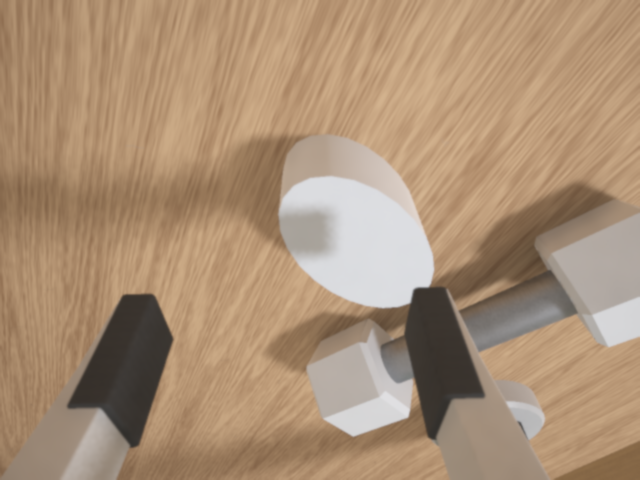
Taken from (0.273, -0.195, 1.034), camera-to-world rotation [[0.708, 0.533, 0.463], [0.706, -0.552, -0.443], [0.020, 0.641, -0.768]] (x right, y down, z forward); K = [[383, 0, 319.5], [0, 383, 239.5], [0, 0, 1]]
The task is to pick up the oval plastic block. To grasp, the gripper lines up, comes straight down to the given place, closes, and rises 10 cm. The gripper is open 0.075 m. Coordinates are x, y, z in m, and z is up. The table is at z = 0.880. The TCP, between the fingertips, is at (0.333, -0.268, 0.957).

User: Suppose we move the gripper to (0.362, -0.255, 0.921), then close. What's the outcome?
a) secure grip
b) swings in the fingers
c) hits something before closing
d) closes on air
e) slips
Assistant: d

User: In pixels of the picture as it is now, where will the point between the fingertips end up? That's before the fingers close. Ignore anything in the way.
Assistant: (365, 260)

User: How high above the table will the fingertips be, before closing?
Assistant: 0.041 m
